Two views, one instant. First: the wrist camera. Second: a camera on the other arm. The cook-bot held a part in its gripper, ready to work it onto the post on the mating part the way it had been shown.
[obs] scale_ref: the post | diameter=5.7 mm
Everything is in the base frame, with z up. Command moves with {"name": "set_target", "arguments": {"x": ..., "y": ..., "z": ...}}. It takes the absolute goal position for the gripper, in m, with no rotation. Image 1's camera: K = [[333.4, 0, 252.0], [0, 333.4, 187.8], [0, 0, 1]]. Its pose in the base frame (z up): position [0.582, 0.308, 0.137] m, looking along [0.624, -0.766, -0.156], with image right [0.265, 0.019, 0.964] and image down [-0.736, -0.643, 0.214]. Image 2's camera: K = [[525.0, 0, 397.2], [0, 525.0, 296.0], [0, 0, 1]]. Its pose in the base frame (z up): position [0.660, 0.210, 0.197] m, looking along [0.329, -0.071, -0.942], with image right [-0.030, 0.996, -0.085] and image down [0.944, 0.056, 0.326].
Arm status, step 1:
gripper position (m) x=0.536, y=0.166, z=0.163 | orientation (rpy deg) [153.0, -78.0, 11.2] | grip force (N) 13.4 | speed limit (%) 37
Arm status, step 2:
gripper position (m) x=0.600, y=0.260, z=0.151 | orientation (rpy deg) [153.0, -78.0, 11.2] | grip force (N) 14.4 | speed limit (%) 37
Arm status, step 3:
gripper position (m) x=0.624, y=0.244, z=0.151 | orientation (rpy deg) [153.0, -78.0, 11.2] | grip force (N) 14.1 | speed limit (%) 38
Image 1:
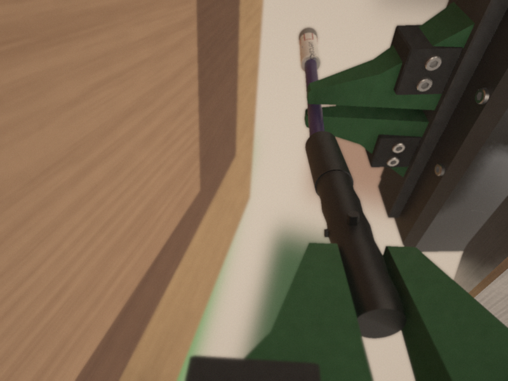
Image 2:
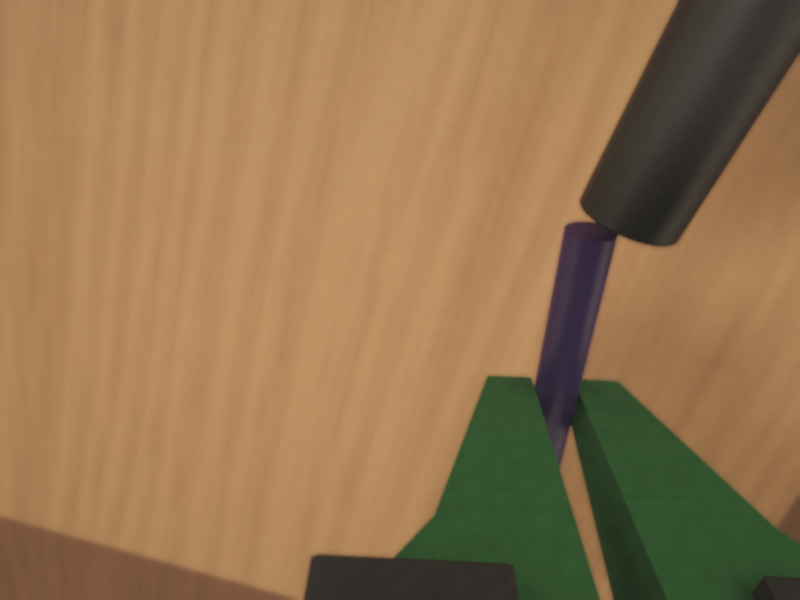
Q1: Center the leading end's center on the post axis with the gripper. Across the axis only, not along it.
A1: {"name": "set_target", "arguments": {"x": 0.624, "y": 0.241, "z": 0.151}}
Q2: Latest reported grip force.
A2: 14.1 N
